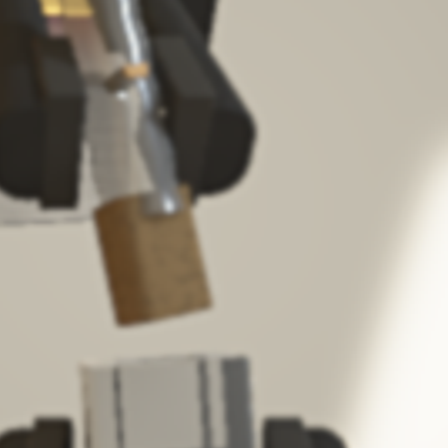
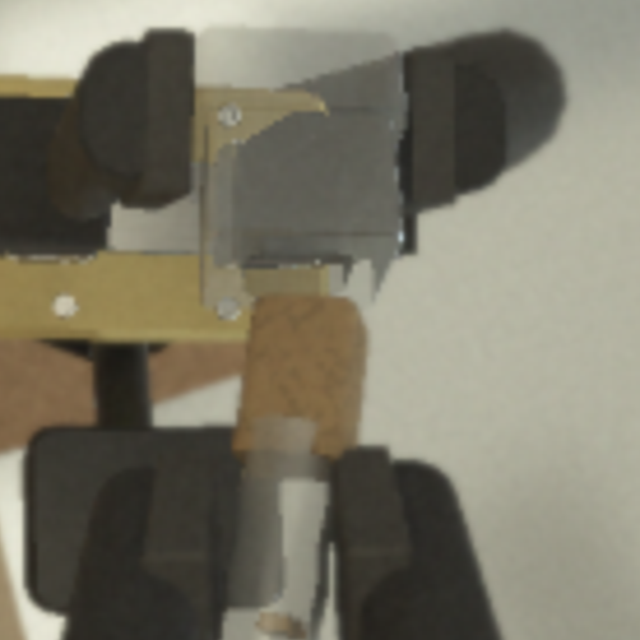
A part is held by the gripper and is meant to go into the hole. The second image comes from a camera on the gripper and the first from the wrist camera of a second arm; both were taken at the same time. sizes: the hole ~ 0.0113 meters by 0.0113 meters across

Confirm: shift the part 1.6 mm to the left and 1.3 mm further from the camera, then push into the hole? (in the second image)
No. Swing the part's back end 9° to the right, pivoting on its tip. Turn it 19° clockwise, as seen from its back end. Then make that move, and push it straight in.
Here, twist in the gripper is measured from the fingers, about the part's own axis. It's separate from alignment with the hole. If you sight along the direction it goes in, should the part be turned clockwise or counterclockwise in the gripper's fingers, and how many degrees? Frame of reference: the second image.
Clockwise, 13 degrees
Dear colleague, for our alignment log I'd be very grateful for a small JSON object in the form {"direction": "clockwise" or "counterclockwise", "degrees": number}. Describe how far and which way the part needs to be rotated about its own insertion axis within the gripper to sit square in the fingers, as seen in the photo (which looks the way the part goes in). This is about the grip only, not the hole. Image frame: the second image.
{"direction": "clockwise", "degrees": 13}
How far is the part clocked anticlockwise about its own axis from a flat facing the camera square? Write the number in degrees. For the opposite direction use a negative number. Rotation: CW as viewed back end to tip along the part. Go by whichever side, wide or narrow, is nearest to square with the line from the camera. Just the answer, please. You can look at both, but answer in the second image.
15
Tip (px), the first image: [164, 318]
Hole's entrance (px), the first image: [158, 358]
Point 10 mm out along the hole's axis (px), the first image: [153, 281]
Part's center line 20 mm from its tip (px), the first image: [132, 170]
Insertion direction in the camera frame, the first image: [0.06, 0.99, -0.14]
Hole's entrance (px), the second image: [296, 275]
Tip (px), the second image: [313, 315]
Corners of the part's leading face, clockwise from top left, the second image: [252, 294], [353, 296], [370, 335], [276, 332]
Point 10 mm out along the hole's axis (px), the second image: [300, 365]
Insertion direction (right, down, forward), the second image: [-0.03, -0.86, 0.50]
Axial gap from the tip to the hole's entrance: 5.1 mm
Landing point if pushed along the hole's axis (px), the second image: [311, 270]
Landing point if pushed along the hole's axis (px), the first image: [167, 357]
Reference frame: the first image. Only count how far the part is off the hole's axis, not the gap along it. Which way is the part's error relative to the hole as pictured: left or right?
Right
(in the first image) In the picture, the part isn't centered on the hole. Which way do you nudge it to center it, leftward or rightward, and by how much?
Leftward, 1.1 mm
